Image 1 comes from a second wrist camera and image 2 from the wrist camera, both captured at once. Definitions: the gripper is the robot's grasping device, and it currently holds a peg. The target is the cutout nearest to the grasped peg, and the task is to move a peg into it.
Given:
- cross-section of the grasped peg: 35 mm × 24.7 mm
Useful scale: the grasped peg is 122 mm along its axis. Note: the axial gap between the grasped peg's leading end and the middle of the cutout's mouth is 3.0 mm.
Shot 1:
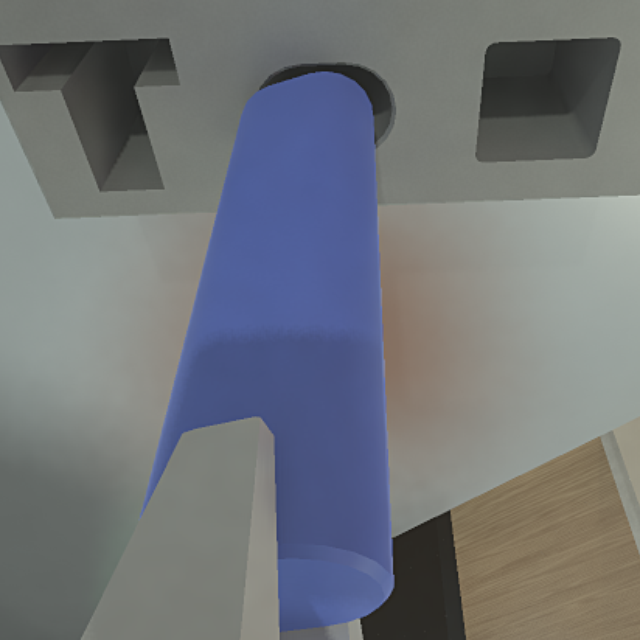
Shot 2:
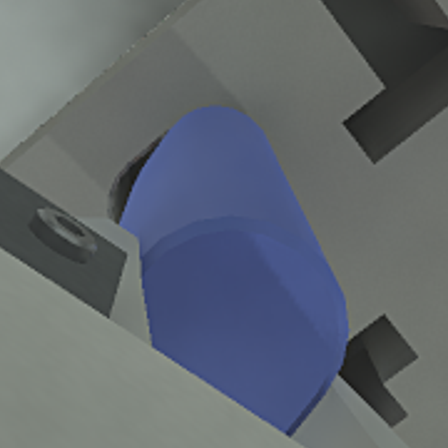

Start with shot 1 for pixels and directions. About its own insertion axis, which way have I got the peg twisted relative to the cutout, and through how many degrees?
Counterclockwise, through 15 degrees.
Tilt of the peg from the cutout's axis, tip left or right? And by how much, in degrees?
0°
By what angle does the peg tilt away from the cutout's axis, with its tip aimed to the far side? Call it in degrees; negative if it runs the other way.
-1
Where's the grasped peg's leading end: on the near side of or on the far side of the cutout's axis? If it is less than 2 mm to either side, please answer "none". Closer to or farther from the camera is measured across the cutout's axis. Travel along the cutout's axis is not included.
none
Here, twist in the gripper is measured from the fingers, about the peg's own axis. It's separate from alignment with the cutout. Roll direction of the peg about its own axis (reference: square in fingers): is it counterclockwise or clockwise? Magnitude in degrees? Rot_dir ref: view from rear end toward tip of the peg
clockwise, 1°
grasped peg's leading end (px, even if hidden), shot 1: x=307, y=120
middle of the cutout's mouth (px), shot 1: x=325, y=113
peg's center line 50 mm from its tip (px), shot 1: x=294, y=241
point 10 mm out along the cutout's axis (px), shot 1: x=324, y=132
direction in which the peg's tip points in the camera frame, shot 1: [-0.01, -0.71, 0.70]
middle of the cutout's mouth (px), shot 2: x=186, y=194
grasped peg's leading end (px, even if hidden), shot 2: x=201, y=182
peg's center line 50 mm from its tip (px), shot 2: x=202, y=230
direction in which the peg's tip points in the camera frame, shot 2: [-0.02, -0.31, 0.95]
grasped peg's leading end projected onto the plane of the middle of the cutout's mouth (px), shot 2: x=201, y=179
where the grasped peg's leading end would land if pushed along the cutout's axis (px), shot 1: x=307, y=115
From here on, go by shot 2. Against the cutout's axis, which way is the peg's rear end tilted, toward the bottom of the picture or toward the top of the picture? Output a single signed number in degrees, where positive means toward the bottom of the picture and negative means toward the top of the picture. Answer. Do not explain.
-1
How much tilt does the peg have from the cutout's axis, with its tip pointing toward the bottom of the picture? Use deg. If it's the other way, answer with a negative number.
1
